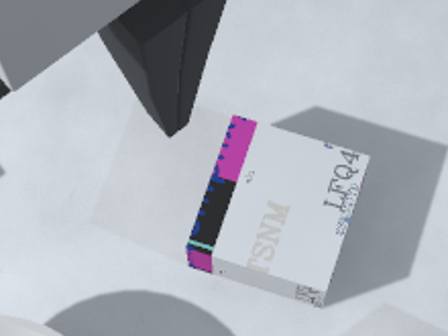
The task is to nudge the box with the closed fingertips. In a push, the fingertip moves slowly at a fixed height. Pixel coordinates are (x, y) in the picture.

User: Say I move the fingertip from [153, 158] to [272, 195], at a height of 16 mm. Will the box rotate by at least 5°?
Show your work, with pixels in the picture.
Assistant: In the picture, it goes mostly right.
The center of mass is at [277, 212].
The push's line passes above the center of mass.
Pushing right, above the center of mass, turns it clockwise.
Answer: Yes
